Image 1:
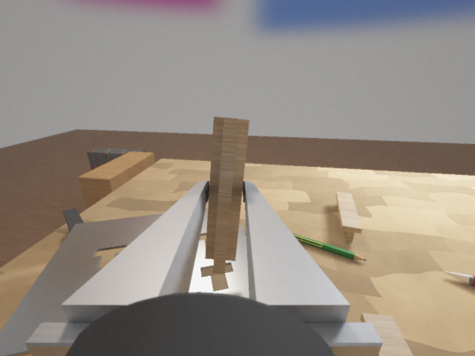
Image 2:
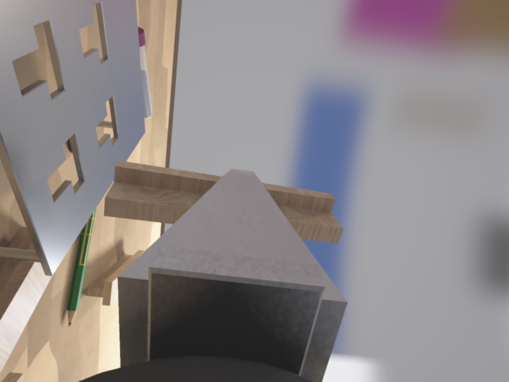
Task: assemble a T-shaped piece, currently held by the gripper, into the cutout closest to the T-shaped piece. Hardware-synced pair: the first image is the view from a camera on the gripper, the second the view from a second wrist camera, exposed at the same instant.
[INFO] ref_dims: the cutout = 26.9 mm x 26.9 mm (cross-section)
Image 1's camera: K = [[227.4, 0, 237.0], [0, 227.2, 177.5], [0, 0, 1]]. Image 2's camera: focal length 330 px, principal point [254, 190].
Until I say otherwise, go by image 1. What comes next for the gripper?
Tilt the T-shaped piece's tail end 6 degrees left and 9 degrees toward the camera, pivoting on its tip. Turn it 14 degrees counterclockwise, as seen from its tail end. Move the T-shaped piece 2 mm left and 10 mm away from the camera. Then slide it straight in.
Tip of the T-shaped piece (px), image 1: [219, 263]
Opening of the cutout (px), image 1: [218, 276]
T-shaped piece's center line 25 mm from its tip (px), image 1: [222, 233]
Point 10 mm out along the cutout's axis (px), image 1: [217, 267]
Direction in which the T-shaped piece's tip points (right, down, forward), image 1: [-0.09, 0.97, 0.25]
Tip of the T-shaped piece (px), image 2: [111, 194]
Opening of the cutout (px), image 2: [66, 173]
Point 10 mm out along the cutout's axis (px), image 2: [88, 176]
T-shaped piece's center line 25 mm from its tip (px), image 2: [169, 202]
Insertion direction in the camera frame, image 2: [-0.99, -0.13, -0.05]
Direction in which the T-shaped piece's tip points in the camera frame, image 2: [-0.96, -0.14, -0.23]
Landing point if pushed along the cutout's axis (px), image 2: [55, 187]
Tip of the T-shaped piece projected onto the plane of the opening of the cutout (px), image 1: [220, 286]
